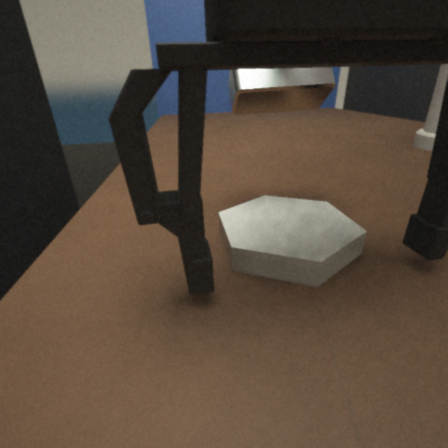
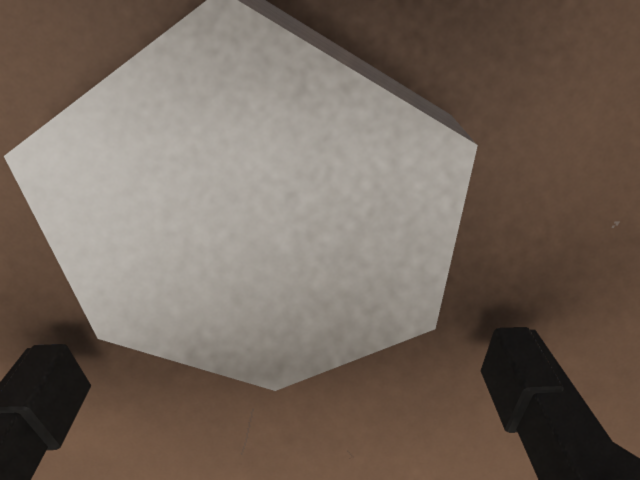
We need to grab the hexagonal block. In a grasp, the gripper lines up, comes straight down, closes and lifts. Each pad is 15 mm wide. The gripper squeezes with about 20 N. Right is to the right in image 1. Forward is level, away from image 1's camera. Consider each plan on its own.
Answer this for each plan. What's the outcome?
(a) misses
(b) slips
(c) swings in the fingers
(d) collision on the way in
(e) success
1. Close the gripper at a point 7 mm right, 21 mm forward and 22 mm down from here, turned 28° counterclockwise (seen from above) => d
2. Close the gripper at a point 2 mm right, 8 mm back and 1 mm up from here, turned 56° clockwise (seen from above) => d
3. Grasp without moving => b
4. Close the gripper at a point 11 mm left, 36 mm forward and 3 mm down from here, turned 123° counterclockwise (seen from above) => e
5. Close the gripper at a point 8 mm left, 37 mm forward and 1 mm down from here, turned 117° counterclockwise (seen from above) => e
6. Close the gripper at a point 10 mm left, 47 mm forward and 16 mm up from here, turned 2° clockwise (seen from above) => a
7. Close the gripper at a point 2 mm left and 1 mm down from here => b
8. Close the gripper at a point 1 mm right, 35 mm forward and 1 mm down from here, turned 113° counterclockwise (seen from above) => e
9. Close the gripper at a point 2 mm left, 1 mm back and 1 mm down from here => b
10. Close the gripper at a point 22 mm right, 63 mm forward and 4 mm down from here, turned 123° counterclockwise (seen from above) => b
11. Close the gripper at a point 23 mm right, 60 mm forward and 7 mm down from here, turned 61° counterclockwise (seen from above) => d
